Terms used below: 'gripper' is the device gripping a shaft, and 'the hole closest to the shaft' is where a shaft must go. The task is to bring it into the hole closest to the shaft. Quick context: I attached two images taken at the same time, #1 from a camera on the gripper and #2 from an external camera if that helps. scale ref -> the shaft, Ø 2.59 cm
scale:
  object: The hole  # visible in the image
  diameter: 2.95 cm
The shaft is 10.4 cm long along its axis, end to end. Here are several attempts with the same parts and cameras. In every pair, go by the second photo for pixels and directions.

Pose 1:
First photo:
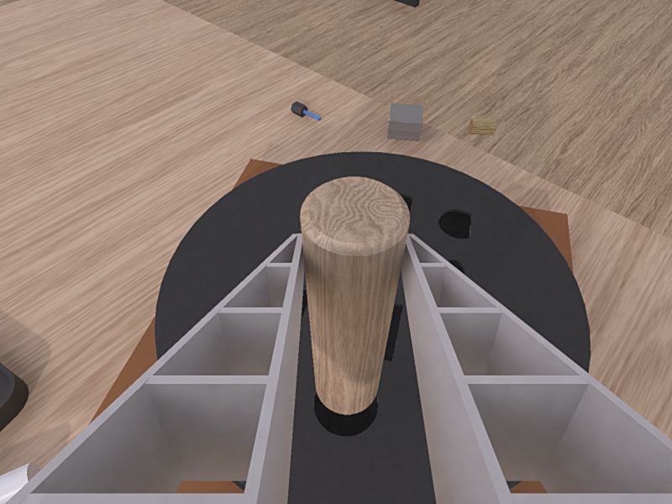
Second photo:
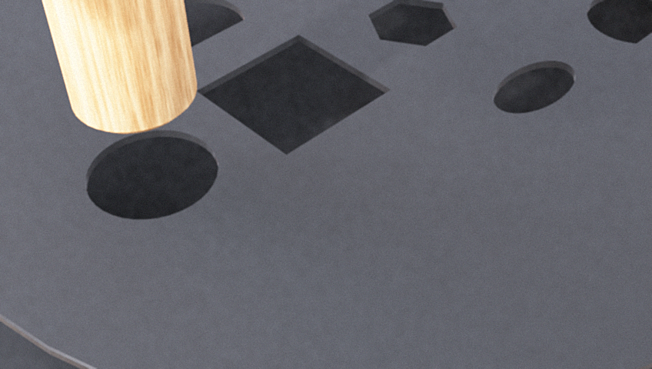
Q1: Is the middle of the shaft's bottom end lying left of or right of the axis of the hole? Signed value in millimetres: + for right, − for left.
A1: 0
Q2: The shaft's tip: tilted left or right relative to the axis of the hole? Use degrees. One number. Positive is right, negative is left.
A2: 0.0
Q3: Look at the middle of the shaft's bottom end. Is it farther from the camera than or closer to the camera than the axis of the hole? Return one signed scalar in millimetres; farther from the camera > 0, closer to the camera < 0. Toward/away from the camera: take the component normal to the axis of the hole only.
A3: 0
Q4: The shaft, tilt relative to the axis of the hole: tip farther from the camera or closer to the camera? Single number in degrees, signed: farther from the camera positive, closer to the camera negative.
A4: 0.0
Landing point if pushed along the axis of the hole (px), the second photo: [151, 172]
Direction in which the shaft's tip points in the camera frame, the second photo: [0.04, 0.73, 0.68]
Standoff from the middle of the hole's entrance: 21 mm

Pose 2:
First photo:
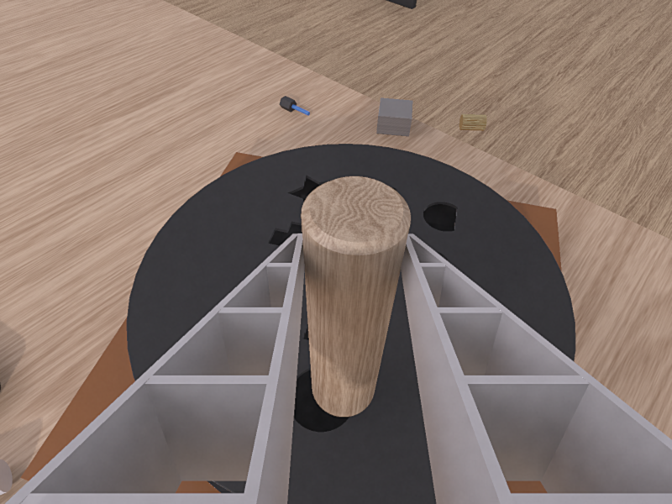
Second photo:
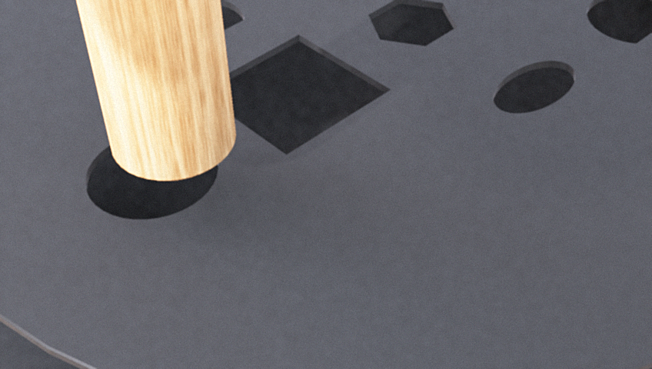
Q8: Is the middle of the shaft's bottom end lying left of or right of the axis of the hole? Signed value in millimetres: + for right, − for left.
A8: 6
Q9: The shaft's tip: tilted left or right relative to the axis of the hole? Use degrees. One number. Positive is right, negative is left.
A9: -0.6
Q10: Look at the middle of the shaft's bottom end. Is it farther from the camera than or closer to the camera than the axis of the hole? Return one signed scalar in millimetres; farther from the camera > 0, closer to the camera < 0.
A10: -7
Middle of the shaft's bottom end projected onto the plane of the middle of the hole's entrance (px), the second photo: [183, 187]
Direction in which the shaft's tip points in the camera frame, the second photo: [0.03, 0.73, 0.68]
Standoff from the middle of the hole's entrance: 12 mm

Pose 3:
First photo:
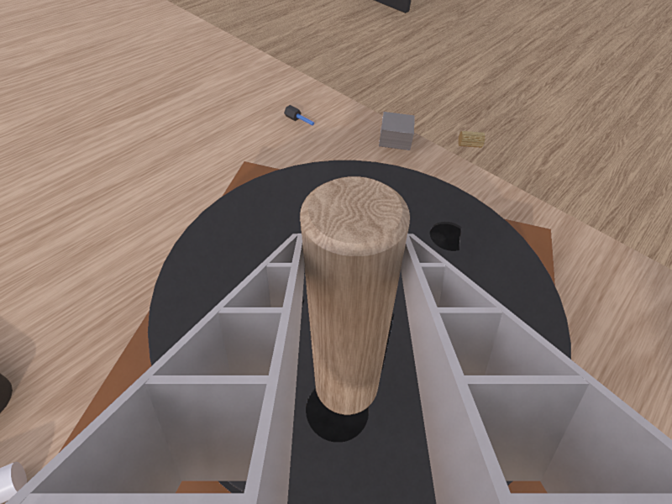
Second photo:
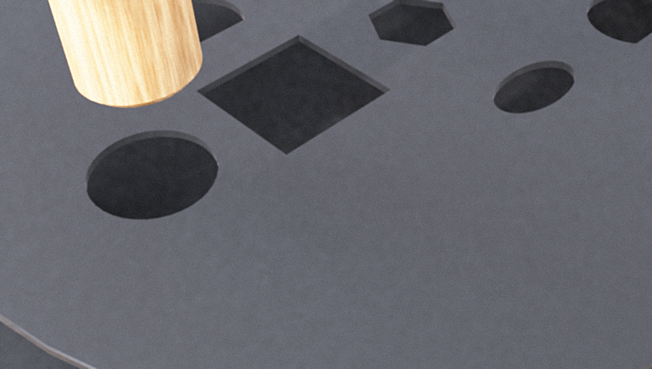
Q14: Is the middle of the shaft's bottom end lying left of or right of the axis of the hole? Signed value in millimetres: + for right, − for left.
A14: 2
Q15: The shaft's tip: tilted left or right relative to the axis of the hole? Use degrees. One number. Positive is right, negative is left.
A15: 2.2
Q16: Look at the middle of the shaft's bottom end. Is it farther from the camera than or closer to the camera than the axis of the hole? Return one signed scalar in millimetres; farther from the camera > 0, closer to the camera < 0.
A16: -1
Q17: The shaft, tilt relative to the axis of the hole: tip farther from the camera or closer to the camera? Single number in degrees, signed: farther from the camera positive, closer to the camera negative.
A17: -2.4
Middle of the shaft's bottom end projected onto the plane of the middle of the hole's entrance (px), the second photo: [161, 174]
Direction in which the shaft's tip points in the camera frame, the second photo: [0.09, 0.75, 0.66]
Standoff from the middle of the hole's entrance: 27 mm

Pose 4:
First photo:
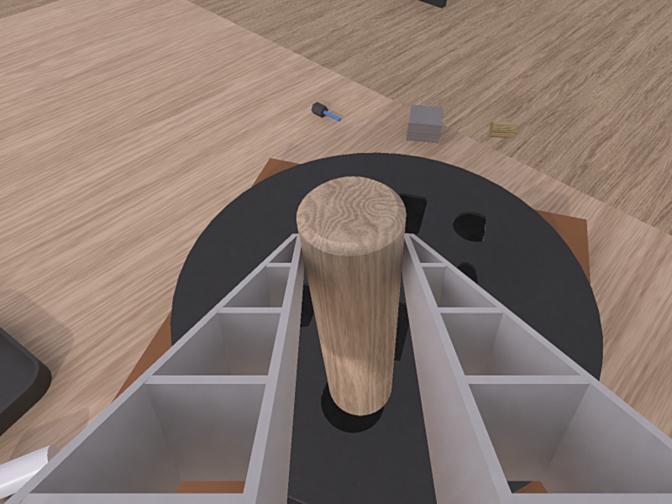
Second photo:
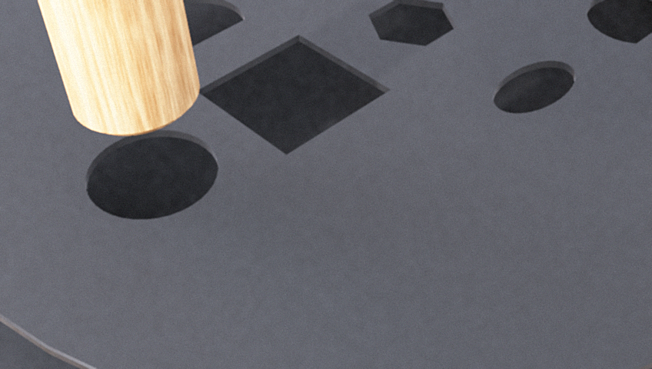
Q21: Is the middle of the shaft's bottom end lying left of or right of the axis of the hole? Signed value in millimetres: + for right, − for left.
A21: 0
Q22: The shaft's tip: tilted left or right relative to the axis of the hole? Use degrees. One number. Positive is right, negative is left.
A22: 1.8
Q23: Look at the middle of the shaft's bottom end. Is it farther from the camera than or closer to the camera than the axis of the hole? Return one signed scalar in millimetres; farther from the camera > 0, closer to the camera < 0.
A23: -4
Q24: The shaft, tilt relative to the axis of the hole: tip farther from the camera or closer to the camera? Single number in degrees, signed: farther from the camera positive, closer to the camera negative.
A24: -2.0
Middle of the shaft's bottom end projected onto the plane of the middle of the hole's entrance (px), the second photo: [155, 183]
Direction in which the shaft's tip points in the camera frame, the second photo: [0.08, 0.75, 0.66]
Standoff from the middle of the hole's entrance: 23 mm
